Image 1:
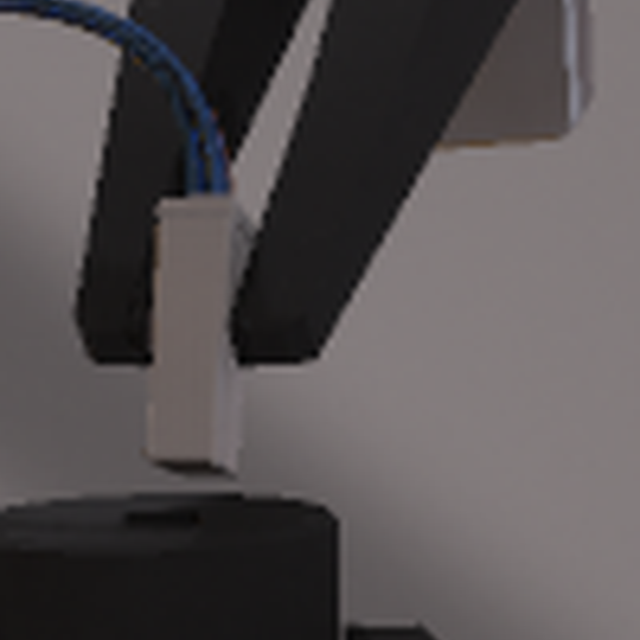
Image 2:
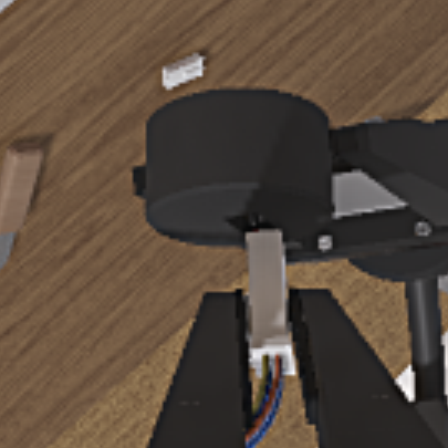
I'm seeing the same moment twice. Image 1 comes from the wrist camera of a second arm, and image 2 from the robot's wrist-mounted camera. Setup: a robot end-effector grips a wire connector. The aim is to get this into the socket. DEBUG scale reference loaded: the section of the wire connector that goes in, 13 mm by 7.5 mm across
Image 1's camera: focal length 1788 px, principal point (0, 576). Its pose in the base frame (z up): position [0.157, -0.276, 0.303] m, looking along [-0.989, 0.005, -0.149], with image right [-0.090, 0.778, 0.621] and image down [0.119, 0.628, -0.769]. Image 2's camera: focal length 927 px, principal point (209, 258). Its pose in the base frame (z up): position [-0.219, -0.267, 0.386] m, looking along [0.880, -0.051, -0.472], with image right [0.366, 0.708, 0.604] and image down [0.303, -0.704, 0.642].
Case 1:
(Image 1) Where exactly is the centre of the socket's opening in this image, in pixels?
(162, 518)
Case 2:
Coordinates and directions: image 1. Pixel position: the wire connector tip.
(191, 468)
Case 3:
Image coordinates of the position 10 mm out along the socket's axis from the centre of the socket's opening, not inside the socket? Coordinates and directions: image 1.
(160, 426)
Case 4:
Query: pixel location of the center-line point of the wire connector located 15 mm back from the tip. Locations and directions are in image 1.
(201, 331)
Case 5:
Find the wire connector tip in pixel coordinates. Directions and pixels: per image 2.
(265, 245)
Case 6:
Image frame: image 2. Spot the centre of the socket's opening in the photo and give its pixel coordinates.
(251, 224)
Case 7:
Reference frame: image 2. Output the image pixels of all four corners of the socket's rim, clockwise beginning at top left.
(222, 218), (256, 212), (279, 230), (246, 235)
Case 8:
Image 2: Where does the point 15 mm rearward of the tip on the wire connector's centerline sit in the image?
(269, 306)
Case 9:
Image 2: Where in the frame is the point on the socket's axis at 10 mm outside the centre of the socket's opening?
(252, 267)
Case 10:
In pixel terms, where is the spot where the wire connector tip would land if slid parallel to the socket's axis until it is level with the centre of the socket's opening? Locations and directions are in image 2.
(265, 222)
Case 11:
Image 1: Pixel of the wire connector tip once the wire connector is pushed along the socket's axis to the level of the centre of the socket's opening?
(192, 517)
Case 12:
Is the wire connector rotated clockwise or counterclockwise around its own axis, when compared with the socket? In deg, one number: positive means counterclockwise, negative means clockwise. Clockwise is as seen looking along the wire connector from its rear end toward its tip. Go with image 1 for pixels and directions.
-17
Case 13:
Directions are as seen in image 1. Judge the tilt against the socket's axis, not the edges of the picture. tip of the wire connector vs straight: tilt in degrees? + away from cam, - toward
-13°
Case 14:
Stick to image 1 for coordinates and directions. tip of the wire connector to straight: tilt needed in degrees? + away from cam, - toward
+13°
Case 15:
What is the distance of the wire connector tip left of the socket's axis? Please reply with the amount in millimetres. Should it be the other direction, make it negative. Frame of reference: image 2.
-3
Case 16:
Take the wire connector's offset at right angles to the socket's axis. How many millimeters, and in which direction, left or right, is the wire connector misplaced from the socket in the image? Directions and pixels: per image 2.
3 mm, right
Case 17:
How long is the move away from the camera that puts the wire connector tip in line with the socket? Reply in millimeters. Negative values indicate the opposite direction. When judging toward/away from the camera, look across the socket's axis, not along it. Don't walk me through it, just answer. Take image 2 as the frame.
1
